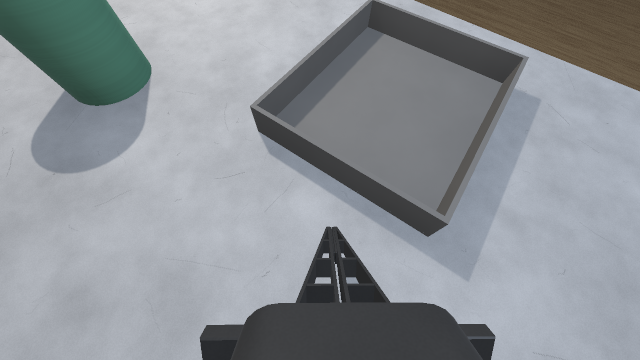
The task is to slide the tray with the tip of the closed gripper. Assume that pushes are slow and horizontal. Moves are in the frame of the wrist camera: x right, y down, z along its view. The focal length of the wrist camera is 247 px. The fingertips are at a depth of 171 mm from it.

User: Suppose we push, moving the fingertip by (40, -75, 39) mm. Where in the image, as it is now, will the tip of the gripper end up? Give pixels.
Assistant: (376, 133)

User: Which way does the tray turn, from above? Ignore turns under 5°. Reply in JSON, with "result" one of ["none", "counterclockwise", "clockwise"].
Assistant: {"result": "none"}
